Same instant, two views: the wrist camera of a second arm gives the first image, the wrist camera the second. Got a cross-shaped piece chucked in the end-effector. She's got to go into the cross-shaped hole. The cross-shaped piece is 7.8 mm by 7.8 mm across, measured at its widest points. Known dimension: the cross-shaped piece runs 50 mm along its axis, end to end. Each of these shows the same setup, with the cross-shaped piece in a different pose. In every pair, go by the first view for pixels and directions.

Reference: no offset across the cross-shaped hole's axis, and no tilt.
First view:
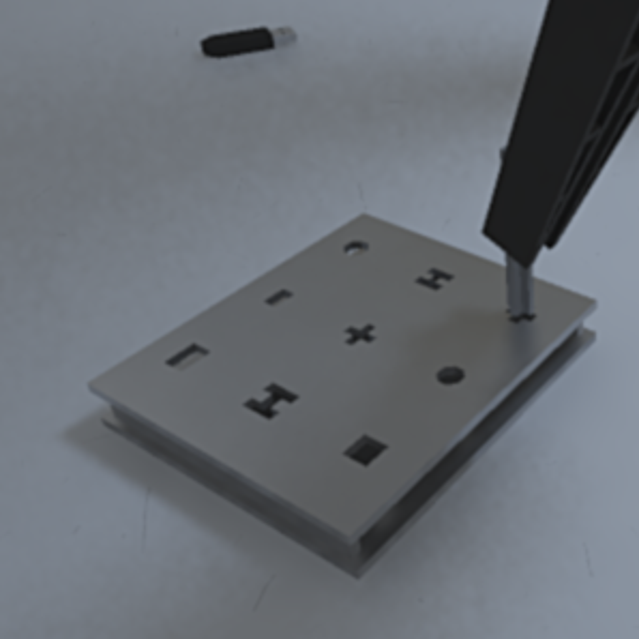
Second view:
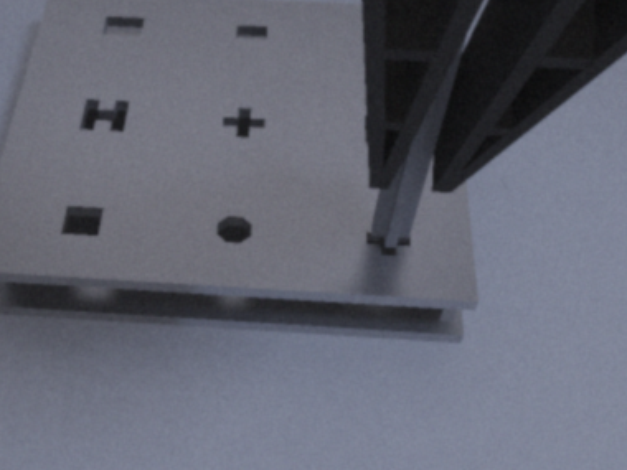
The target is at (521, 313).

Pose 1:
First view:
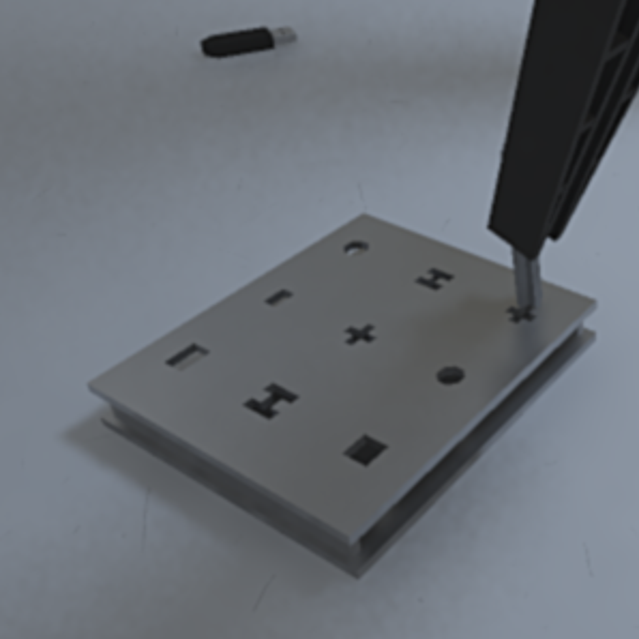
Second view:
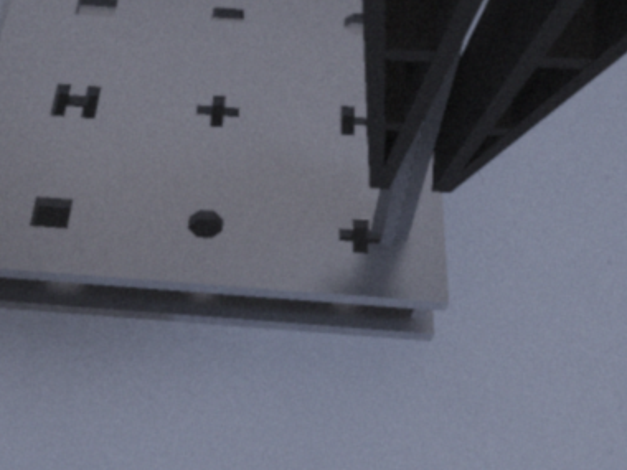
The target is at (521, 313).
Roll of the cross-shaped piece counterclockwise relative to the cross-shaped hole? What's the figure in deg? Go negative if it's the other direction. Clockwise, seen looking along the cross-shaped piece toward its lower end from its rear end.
-16

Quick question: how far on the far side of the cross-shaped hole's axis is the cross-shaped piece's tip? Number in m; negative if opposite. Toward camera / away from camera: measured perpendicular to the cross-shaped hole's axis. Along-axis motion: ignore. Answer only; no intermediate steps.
0.0053

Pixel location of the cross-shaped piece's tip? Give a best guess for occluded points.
(530, 301)

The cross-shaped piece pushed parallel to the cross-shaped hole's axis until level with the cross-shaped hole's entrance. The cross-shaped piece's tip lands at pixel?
(530, 302)

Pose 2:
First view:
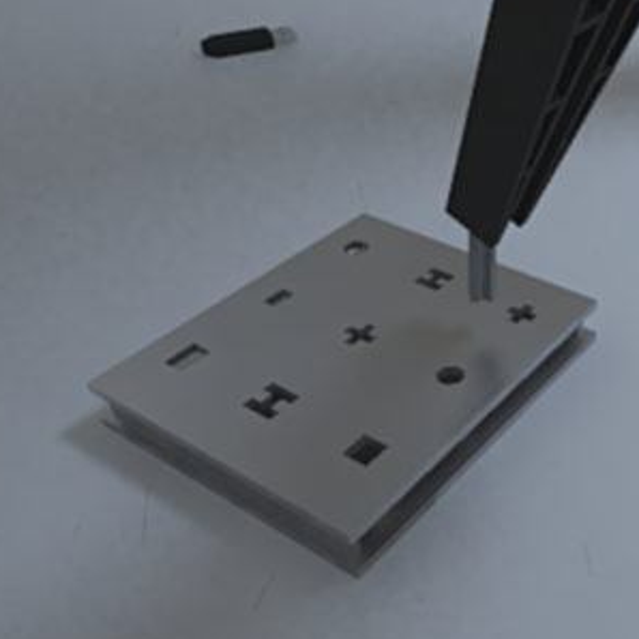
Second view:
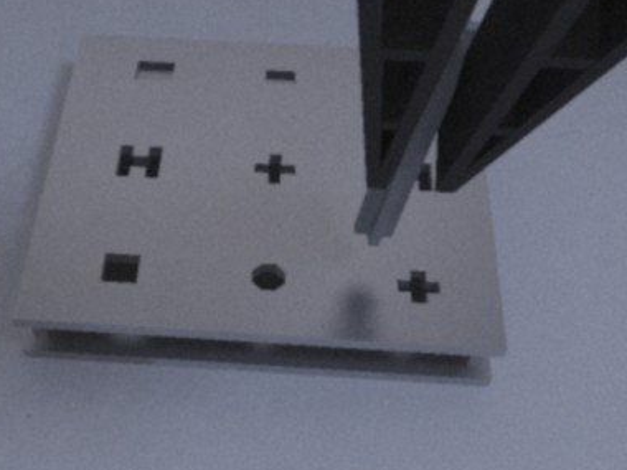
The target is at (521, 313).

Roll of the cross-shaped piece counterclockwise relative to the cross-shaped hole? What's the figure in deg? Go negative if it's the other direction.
0

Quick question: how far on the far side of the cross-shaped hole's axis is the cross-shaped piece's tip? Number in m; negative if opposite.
-0.0061

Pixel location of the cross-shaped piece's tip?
(482, 296)

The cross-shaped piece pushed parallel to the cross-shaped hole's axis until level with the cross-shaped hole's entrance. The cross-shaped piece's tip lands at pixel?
(484, 328)

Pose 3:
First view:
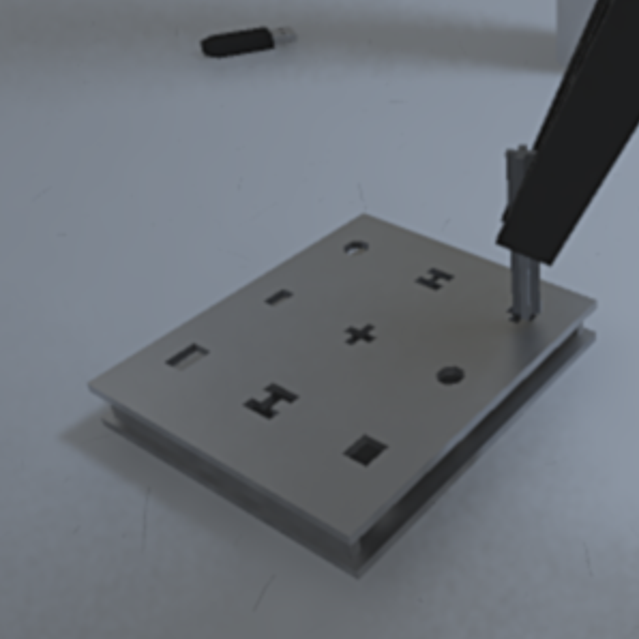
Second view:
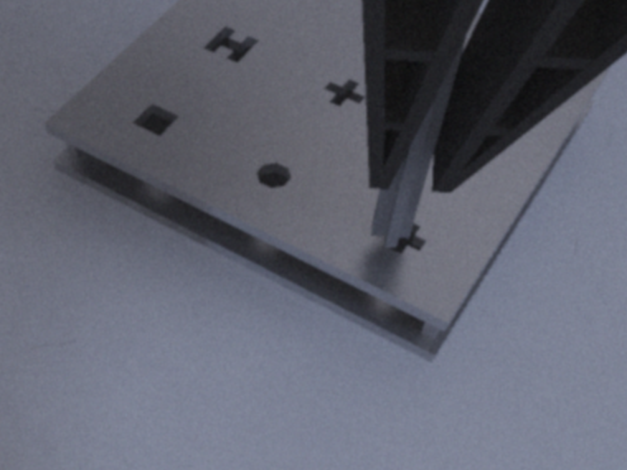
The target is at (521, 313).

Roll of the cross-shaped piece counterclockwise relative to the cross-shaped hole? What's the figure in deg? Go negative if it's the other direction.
29

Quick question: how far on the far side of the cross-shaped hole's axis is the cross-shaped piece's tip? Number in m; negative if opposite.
-0.0038

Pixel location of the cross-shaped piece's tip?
(527, 311)

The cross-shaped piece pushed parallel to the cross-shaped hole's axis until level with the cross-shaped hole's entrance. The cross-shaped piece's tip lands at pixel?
(527, 321)

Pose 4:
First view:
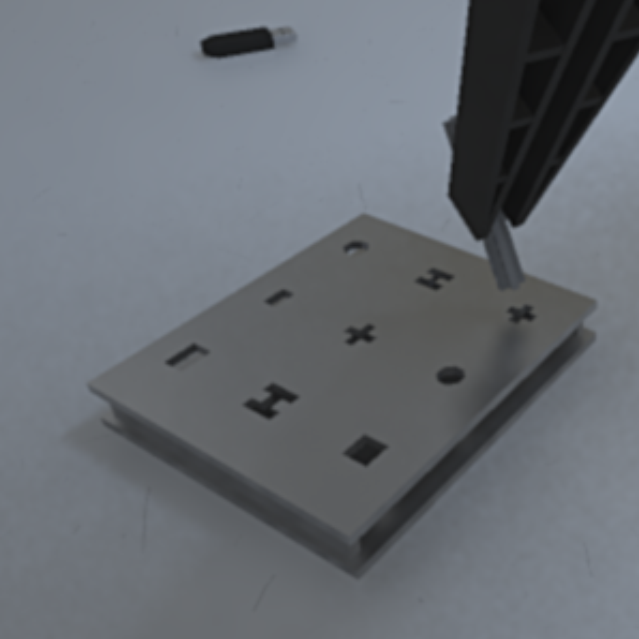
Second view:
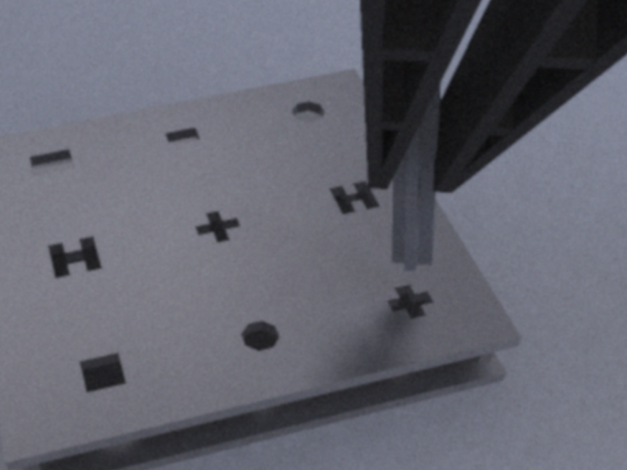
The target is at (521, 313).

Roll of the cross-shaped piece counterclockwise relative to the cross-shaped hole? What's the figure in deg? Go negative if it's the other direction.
-32

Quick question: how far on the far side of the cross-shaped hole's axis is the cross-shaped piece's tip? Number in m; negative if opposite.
0.0021

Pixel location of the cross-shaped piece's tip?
(512, 285)

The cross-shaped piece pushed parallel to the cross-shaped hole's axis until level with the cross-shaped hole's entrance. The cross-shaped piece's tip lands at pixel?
(513, 309)

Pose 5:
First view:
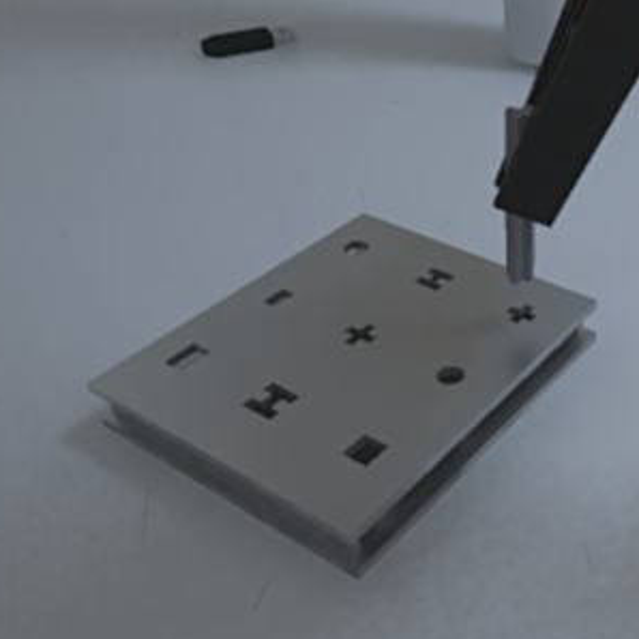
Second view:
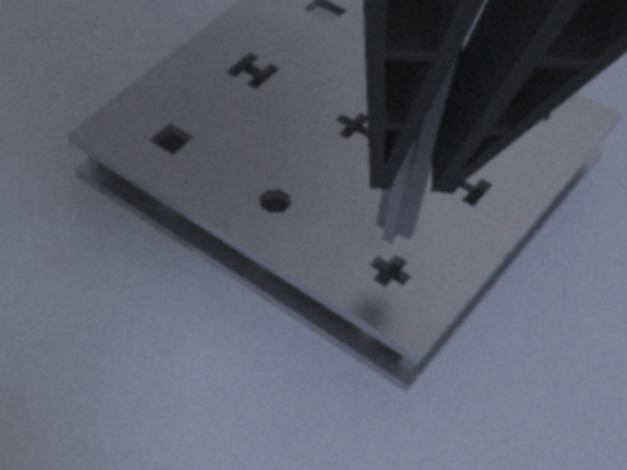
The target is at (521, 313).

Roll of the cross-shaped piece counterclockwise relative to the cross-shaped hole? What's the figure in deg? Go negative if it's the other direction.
8

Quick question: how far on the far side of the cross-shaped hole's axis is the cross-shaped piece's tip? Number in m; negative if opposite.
-0.0014

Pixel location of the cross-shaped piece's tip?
(519, 276)

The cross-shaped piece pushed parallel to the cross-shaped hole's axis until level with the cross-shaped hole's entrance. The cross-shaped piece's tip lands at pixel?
(521, 316)
